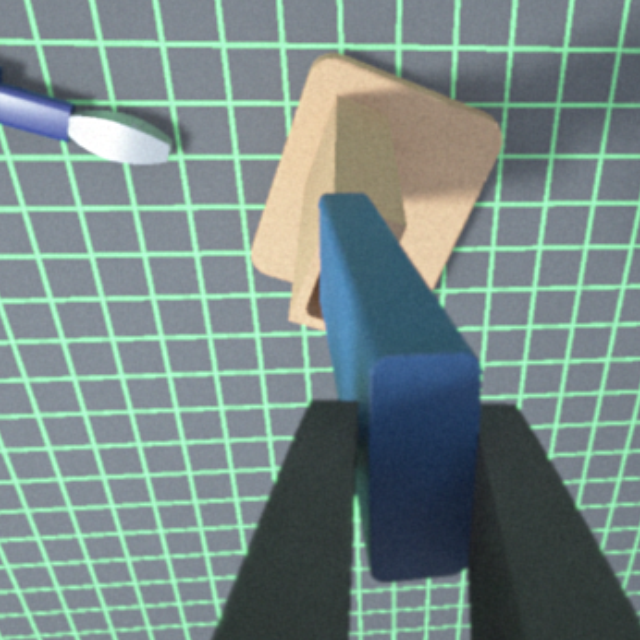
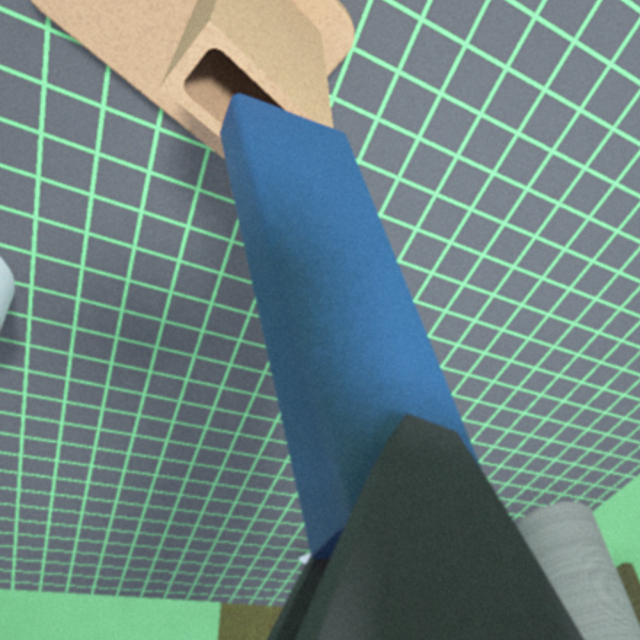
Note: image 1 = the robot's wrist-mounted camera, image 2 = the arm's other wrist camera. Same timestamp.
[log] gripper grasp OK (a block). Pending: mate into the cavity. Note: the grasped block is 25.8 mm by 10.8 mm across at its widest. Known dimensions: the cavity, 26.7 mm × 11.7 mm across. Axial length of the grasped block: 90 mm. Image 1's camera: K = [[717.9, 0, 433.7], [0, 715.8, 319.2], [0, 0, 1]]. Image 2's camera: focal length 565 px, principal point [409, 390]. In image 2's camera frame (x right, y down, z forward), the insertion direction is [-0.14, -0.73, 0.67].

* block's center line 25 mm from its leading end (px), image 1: [356, 286]
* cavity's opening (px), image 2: [251, 115]
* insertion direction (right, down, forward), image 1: [-0.11, -0.54, 0.83]
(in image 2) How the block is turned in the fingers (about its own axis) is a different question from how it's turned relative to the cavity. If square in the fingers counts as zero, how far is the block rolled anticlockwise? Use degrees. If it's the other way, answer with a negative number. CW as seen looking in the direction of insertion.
1
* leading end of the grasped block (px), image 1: [344, 252]
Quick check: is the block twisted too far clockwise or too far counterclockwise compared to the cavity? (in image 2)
counterclockwise
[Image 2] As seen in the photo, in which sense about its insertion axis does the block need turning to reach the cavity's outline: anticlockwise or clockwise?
clockwise
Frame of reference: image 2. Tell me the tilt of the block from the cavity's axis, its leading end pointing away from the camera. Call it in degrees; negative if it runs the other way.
-8
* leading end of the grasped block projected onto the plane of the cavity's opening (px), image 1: [344, 245]
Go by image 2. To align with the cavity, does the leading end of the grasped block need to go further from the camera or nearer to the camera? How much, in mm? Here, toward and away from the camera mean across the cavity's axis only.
1.7 mm nearer
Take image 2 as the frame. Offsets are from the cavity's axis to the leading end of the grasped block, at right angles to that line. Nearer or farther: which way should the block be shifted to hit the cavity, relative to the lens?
Nearer
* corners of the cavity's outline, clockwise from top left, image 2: [213, 41], [318, 140], [284, 177], [178, 87]
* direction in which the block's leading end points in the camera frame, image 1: [-0.20, -0.33, 0.92]
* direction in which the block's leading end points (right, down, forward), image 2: [-0.30, -0.81, 0.50]
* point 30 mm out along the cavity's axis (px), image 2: [243, 183]
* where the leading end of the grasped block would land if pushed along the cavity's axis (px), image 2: [285, 129]
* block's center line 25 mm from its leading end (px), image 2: [310, 214]
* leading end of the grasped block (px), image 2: [285, 136]
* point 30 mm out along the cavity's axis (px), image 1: [346, 352]
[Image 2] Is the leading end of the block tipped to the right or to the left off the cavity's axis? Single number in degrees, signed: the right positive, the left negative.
-12
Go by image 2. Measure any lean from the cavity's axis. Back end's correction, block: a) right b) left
b
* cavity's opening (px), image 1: [346, 274]
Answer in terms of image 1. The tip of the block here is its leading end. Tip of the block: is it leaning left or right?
Left.
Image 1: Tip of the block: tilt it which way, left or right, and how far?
5° to the right
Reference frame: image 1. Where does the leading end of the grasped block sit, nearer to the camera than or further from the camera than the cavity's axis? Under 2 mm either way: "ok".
nearer
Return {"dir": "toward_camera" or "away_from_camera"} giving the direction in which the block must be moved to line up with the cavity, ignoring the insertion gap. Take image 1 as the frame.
{"dir": "away_from_camera"}
